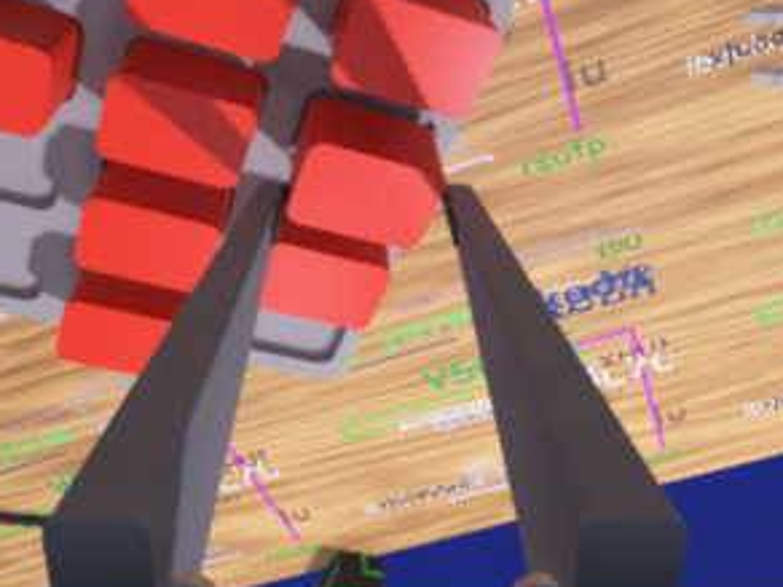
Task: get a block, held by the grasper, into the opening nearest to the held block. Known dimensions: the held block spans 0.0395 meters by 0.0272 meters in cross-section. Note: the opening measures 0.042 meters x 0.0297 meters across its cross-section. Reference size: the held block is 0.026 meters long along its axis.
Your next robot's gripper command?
It's lined up and straight, so slide it straight in.

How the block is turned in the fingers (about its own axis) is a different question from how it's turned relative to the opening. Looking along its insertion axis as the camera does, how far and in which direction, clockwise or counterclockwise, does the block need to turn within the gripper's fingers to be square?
It needs to turn 19° counterclockwise in the fingers.

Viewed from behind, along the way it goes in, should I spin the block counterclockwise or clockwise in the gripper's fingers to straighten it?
counterclockwise

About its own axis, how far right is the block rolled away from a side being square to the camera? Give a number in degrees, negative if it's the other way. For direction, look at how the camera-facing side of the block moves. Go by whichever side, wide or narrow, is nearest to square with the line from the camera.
+23

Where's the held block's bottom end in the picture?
(362, 147)

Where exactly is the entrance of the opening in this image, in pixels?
(361, 143)

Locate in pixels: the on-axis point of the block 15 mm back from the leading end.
(364, 175)

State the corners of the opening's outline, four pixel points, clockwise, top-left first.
(310, 84), (441, 122), (407, 197), (282, 164)

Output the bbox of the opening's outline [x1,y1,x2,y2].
[282, 84, 441, 197]

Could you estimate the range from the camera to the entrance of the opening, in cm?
21.2 cm

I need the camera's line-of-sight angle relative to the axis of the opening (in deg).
32

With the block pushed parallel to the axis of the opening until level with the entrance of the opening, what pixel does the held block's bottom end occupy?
(362, 142)

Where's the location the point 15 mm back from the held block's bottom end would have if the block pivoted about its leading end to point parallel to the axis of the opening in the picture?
(364, 175)

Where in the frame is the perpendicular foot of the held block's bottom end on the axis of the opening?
(361, 148)
